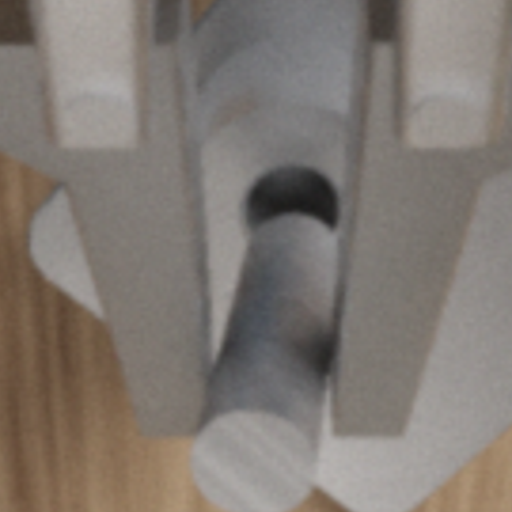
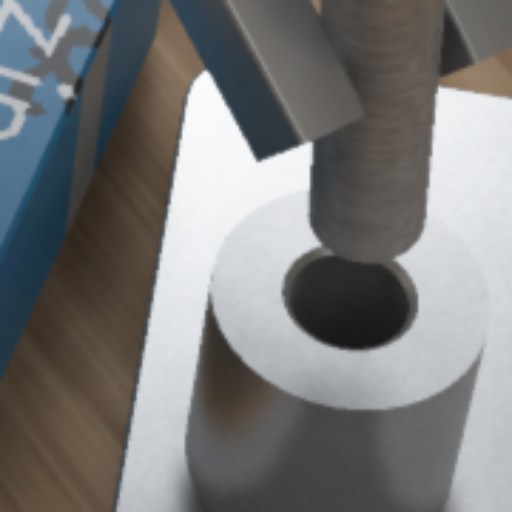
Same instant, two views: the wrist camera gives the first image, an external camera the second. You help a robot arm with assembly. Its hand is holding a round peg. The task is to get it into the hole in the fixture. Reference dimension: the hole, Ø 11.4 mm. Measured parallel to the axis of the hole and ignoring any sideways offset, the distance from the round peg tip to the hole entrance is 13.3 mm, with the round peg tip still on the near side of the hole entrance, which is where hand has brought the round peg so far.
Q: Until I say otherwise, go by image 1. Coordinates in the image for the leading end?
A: (293, 260)

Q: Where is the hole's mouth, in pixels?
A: (292, 213)

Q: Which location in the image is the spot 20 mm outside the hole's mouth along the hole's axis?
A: (294, 286)

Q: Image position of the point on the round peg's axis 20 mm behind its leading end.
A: (277, 344)

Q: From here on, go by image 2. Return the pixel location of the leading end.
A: (366, 214)

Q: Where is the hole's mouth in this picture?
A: (350, 296)

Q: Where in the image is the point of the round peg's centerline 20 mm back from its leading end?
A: (375, 92)

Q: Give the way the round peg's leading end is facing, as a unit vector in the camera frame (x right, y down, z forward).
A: [0.14, 0.62, 0.78]

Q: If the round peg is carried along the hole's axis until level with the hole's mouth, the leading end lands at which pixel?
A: (350, 297)

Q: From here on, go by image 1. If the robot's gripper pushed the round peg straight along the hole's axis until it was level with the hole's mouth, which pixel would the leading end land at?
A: (292, 214)

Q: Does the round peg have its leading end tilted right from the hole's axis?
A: Yes

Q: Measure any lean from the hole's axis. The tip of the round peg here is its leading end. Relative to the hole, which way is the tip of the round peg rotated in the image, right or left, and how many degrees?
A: Right, 5 degrees
